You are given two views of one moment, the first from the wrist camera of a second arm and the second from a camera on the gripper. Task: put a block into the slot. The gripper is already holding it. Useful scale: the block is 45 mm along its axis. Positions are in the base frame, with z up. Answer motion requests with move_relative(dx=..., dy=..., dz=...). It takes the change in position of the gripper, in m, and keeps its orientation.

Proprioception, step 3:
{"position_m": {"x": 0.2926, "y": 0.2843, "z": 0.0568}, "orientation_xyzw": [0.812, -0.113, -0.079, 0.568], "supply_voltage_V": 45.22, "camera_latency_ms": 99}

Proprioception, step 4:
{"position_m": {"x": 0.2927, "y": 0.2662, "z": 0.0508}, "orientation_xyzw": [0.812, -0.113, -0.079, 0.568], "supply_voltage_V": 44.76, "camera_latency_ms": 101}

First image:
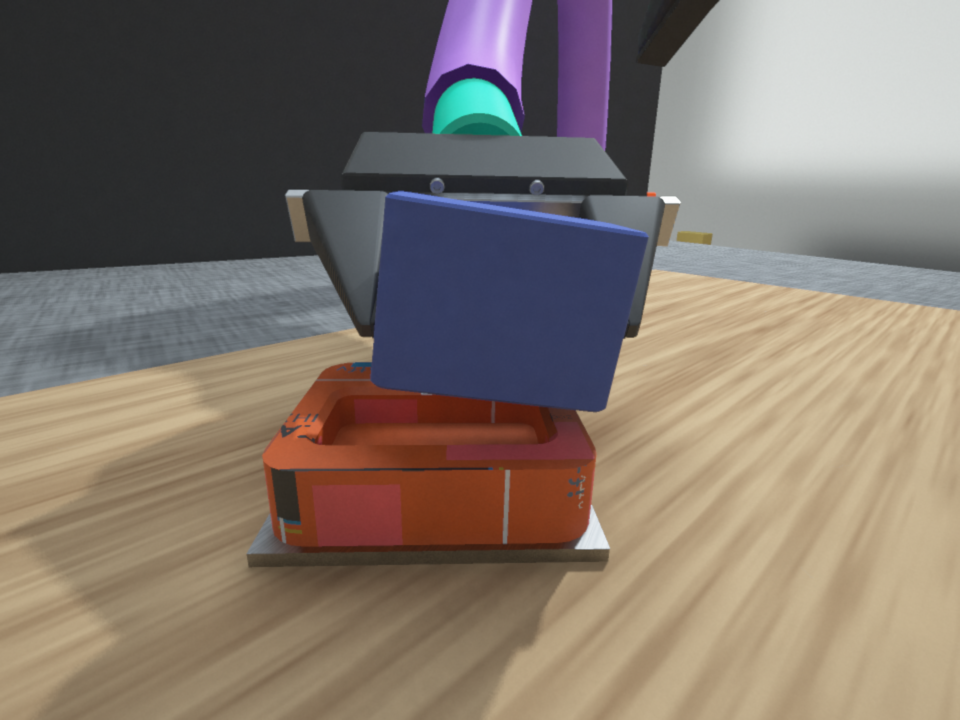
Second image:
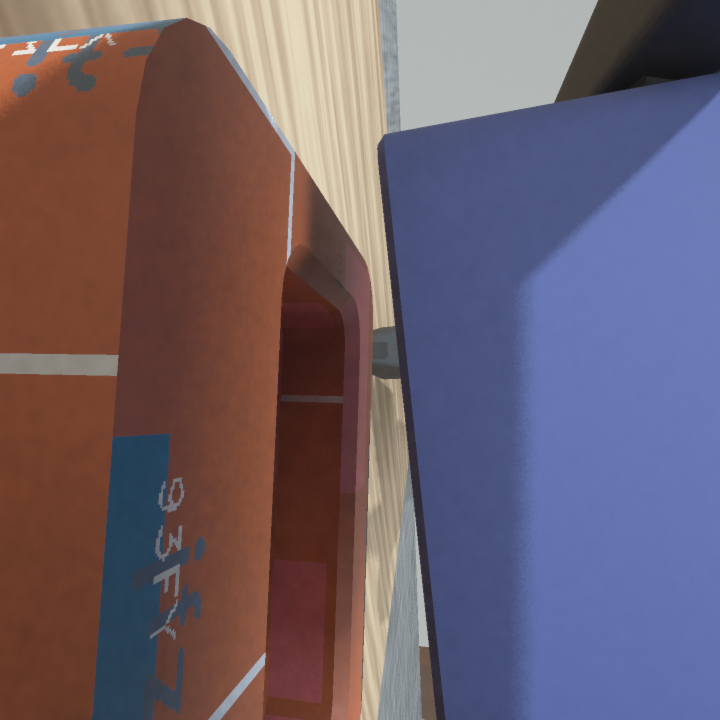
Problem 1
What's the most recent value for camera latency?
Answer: 101 ms
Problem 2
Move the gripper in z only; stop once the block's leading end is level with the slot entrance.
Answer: move_relative(dx=0.0000, dy=0.0000, dz=-0.0109)
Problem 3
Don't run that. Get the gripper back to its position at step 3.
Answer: move_relative(dx=-0.0001, dy=0.0181, dz=0.0060)
